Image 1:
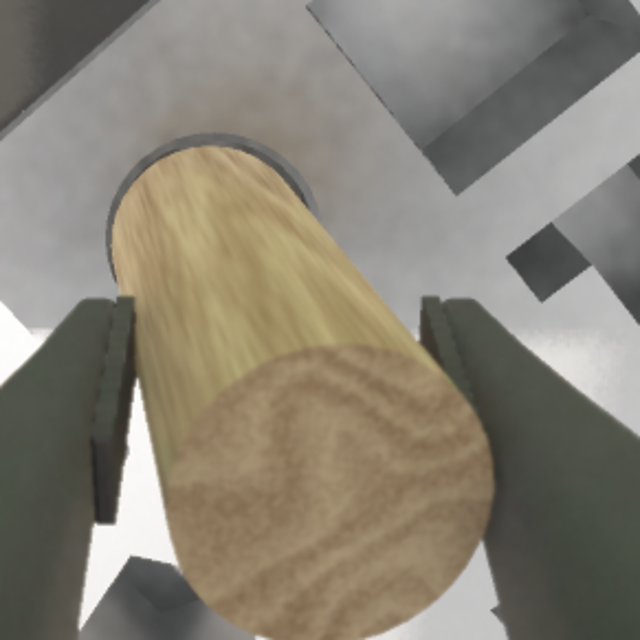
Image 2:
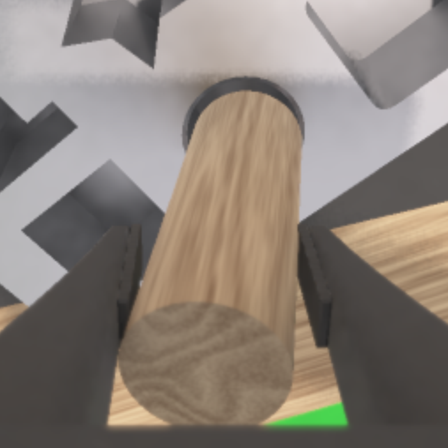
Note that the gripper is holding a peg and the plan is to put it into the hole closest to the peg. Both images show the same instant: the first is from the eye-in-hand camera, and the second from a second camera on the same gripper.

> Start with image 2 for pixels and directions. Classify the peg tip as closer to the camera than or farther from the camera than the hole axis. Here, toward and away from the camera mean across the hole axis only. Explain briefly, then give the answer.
Image 2: tip at (247,143), hole at (243,135)
Image 1: tip at (208,242), hole at (214,241)
Let g be the gap along the axis, d the offset away from image 2's camera, and s the offset to the right in image 2
s ≈ 0.7 mm
In image 2 it looks 1.9 mm out along the axis: 0.42 g + 0.91 d = 1.9
In image 1 it looks 0.2 mm out along the axis: 0.25 g - 0.95 d + 0.21 s = 0.2
Solving: g = 3.0 mm, d = 0.7 mm
Final answer: Farther
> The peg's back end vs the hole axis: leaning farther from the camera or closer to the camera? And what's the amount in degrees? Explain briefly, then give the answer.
Tip at (247,143)
50 mm back along its center line: (226,254)
If it were straight, that would be at (262,256)
The difference has a component of 6.1 px closer to the camera
At about 4.38 px/mm, that's 6.1 / 4.38 = 1.4 mm
Its back end leans asin(1.4 / 50) = 2° that way, so its tip points farther from the camera
Final answer: Closer, 2°
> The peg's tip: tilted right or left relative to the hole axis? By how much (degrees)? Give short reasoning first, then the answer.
Tip at (247,143)
50 mm back along its center line: (226,254)
If it were straight, that would be at (262,256)
The difference has a component of 35.7 px left
At about 5.32 px/mm, that's 35.7 / 5.32 = 6.7 mm
Its back end leans asin(6.7 / 50) = 8° that way, so its tip points right
Final answer: Right, 8°
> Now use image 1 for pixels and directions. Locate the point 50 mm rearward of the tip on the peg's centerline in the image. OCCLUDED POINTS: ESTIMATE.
(266,364)
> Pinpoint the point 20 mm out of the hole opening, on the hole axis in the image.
(212,280)
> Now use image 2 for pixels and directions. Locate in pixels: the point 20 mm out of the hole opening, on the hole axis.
(248,172)
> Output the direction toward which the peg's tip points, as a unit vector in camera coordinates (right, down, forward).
[0.14, -0.56, 0.82]
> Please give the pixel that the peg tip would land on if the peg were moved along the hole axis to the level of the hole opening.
(246,137)
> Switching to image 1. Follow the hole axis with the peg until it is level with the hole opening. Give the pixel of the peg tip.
(209,237)
